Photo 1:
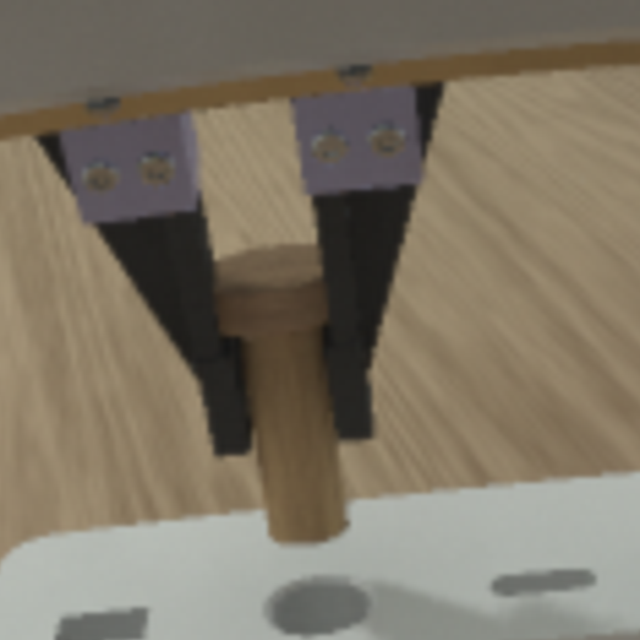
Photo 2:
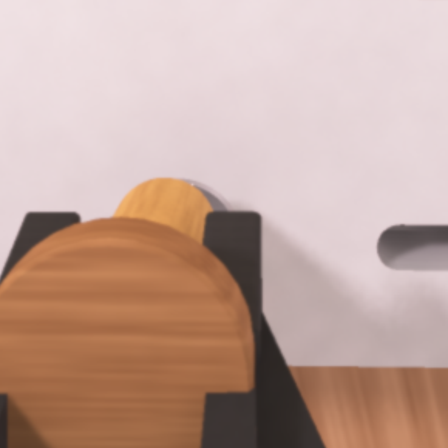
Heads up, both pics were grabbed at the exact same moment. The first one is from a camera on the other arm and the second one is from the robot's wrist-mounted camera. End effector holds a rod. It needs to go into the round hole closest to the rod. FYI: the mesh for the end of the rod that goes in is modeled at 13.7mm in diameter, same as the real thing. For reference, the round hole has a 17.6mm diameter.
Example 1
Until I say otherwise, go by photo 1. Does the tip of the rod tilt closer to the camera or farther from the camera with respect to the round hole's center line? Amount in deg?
4 deg closer
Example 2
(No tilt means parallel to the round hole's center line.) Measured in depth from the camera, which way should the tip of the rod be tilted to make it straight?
Away from the camera
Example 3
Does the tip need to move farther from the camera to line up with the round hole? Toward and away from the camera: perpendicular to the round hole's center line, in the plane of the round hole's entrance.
no
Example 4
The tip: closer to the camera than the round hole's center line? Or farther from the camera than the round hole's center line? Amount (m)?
0.0065 m farther
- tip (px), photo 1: (308, 528)
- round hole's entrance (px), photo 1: (320, 604)
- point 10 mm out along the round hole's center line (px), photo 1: (312, 554)
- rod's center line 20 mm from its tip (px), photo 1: (293, 420)
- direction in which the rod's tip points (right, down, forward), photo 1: [0.10, 0.84, 0.54]
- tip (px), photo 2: (164, 228)
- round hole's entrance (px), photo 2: (176, 244)
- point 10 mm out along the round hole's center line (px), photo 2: (169, 272)
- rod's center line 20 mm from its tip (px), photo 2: (145, 280)
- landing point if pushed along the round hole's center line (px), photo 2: (173, 200)
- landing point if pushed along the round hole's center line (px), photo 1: (317, 585)
